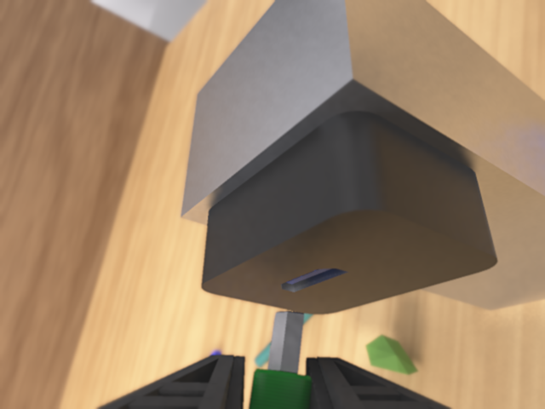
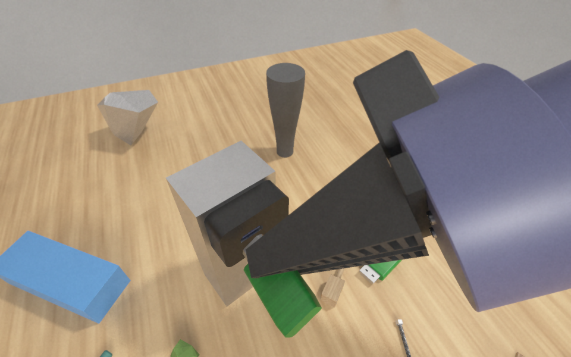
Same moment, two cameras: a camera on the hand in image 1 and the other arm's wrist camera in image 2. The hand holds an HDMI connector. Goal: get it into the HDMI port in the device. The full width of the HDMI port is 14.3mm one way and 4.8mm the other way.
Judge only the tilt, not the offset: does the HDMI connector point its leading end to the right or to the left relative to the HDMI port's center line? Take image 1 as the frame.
right
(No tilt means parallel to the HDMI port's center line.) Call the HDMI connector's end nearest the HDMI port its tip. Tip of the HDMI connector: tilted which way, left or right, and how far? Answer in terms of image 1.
7° to the right
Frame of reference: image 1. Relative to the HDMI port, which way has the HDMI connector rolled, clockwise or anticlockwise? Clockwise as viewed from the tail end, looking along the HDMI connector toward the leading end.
anticlockwise
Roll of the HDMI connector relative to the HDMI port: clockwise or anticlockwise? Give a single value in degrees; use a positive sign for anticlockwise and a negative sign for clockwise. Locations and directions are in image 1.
34
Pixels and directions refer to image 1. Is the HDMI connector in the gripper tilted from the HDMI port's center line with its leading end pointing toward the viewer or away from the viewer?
toward
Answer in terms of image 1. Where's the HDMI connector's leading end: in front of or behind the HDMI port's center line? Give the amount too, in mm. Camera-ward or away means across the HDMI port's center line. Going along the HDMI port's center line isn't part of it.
behind, 2 mm
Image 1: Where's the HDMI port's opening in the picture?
[309, 280]
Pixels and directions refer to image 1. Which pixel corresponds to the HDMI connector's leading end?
[287, 318]
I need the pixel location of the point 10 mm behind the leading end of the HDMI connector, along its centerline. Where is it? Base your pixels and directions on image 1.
[279, 381]
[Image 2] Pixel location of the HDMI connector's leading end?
[252, 243]
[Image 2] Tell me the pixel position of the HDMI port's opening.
[251, 233]
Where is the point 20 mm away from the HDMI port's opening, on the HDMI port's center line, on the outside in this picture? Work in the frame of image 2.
[275, 259]
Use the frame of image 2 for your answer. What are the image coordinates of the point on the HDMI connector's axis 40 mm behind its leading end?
[295, 309]
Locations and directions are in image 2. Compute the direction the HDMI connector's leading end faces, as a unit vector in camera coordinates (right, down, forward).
[-0.53, -0.59, 0.61]
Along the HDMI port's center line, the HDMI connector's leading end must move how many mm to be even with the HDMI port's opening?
6 mm
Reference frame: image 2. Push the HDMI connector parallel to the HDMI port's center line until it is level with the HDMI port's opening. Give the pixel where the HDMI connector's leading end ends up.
[245, 235]
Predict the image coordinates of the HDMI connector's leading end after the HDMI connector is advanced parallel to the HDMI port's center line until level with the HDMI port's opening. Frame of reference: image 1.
[287, 283]
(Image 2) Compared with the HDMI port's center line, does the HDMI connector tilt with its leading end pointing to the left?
no
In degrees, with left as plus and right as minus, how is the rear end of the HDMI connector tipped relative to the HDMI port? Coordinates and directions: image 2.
+6°
